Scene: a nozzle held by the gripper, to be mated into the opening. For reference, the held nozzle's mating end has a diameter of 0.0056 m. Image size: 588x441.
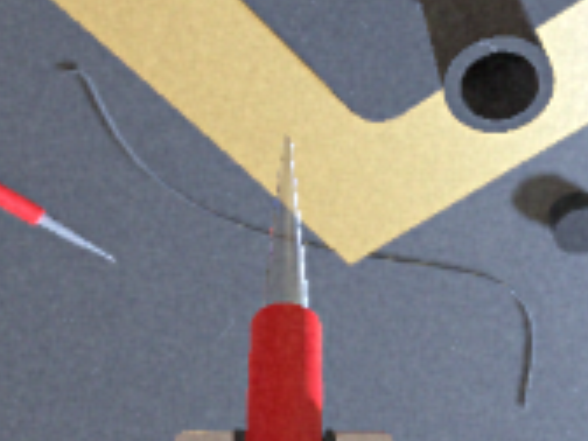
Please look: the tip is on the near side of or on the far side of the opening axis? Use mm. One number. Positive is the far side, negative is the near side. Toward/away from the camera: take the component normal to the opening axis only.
1.5
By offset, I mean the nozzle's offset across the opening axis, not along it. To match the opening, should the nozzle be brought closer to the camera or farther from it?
Closer
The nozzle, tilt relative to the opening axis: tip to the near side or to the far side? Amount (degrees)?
0.9 degrees to the far side
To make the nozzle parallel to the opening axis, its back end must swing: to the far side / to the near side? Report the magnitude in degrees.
0.9 degrees to the far side
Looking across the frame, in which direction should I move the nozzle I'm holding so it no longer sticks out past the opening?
To the right.
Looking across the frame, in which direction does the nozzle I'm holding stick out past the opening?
To the left.
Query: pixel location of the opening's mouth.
[499, 86]
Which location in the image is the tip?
[286, 138]
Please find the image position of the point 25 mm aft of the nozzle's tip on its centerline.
[285, 250]
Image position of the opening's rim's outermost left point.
[459, 91]
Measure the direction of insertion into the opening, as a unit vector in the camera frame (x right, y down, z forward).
[0.00, -0.73, 0.68]
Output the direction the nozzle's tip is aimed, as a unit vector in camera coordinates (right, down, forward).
[0.00, -0.72, 0.69]
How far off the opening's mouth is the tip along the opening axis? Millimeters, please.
3.4 mm
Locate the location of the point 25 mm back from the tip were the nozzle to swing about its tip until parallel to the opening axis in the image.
[285, 253]
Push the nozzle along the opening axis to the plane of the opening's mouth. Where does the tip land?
[287, 125]
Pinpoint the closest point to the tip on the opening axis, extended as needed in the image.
[503, 98]
